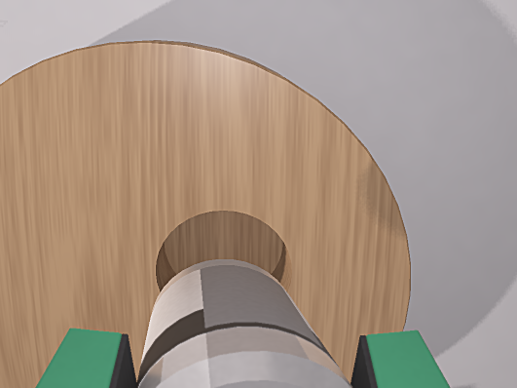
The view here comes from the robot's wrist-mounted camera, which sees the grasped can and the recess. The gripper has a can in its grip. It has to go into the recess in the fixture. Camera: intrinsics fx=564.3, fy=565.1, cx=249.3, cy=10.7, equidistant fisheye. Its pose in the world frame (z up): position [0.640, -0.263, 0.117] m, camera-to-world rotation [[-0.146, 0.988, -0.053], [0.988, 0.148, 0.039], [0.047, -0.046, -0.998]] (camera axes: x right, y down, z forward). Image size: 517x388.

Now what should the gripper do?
Tilt the can's tail end 3.3 degrees left and 10.3 degrees away from the camera, pivoting on its leading end. Shift the can 2 mm towards the camera. Then slide it straight in.
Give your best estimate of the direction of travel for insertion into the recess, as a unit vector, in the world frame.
[0.00, 0.00, -1.00]
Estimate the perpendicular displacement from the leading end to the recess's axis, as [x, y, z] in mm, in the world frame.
[-2.1, -0.1, 0.0]
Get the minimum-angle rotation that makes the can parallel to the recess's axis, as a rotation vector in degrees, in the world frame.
[2, 11, 0]
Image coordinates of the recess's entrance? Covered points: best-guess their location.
(223, 273)
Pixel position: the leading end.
(223, 323)
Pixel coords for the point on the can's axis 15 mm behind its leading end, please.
(229, 357)
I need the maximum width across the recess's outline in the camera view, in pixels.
136 px
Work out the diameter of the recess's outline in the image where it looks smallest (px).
120 px
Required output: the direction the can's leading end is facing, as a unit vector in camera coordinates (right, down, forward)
[-0.11, 0.22, 0.97]
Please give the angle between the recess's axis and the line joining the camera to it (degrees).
24.0 degrees
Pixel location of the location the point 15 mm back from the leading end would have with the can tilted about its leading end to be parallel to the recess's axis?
(223, 373)
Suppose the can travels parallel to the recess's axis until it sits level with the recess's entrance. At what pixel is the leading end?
(222, 283)
